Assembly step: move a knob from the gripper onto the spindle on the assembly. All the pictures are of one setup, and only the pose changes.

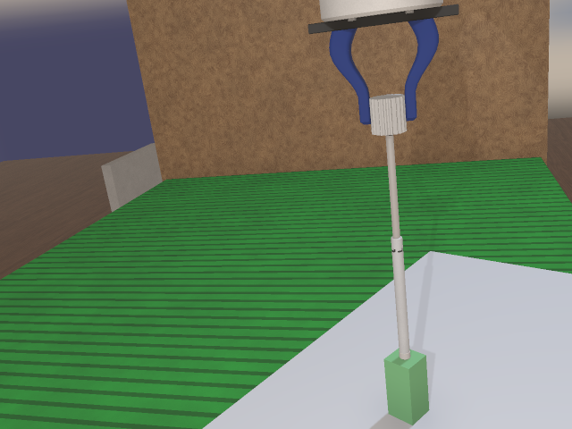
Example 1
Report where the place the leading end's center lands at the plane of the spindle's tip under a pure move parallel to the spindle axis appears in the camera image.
(389, 135)

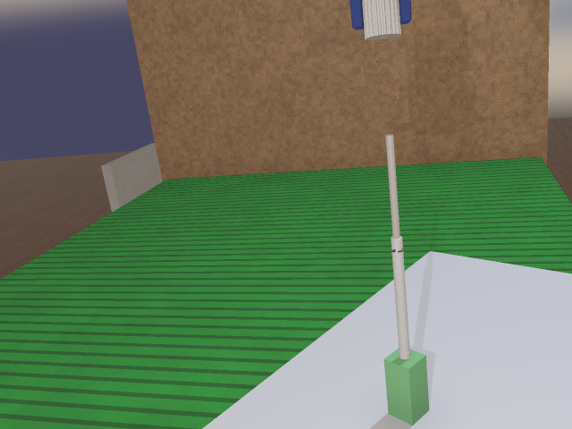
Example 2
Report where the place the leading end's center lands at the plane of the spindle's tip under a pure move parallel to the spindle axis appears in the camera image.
(389, 134)

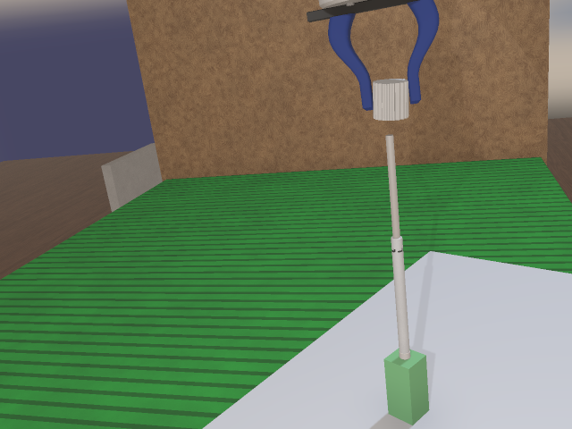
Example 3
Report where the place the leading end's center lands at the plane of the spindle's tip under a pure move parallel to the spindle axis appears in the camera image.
(392, 134)
